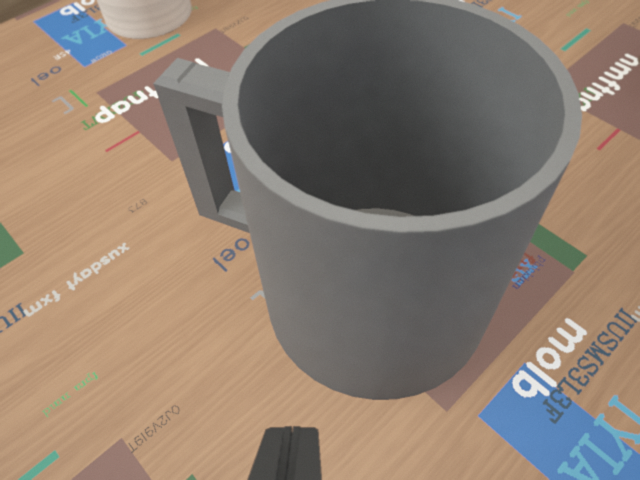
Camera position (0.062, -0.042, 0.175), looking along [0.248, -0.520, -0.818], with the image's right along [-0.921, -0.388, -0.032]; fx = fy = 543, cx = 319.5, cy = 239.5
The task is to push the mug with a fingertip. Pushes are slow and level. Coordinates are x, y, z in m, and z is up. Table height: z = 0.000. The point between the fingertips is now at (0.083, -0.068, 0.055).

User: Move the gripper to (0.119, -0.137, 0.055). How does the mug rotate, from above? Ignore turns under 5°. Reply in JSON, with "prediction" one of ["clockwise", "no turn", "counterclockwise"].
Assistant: {"prediction": "clockwise"}
